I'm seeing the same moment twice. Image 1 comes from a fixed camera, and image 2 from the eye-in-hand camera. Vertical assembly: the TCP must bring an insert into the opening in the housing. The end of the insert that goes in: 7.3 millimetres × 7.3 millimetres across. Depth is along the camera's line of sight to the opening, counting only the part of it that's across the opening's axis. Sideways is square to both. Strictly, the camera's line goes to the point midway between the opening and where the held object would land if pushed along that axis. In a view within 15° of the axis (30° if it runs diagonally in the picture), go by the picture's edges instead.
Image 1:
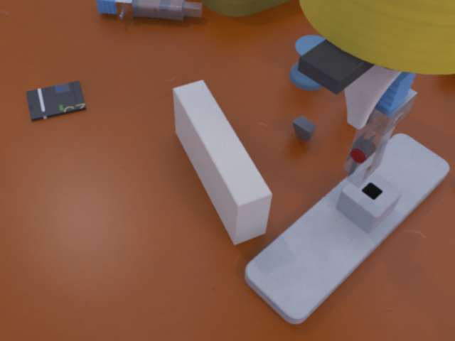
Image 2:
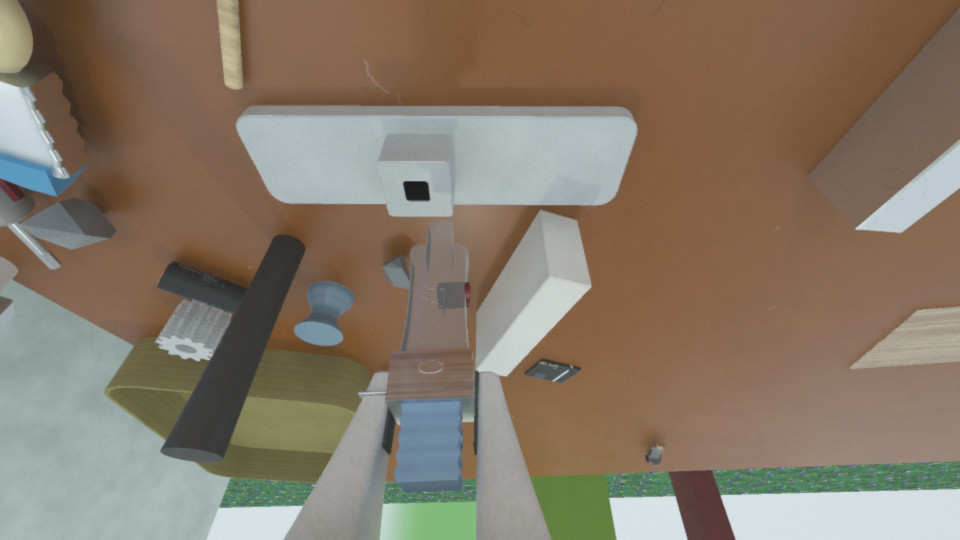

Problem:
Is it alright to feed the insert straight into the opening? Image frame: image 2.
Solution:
Not yet. Swing the insert's tail end 3° to the left, pivoting on its leading end. Move the insert 9 mm to the left and 4 mm toward the viewer. Then push it straight in.
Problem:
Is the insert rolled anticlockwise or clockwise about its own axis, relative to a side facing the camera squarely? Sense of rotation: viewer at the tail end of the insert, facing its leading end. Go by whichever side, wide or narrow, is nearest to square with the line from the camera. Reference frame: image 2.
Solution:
Anticlockwise
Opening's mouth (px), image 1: (372, 191)
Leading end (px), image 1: (356, 179)
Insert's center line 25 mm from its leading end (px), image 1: (368, 147)
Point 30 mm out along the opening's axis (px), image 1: (389, 152)
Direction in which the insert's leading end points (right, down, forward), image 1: [0.00, 0.58, 0.82]
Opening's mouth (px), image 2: (416, 191)
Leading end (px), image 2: (441, 228)
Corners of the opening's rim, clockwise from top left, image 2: (403, 181), (427, 181), (429, 200), (406, 200)
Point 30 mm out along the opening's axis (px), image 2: (403, 261)
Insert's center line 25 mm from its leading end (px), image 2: (438, 292)
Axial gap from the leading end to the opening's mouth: 11 mm
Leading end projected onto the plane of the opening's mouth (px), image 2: (443, 206)
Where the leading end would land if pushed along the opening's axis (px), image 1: (351, 192)
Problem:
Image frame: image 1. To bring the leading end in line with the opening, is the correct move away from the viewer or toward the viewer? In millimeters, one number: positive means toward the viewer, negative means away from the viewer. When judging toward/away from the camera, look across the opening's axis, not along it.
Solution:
-6
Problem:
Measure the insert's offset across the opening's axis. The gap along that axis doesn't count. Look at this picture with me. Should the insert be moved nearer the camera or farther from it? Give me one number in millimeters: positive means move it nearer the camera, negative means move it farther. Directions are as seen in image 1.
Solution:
-6 mm
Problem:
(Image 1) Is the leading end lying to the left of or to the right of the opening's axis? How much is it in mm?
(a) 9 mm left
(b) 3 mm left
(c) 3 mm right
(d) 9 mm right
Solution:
a
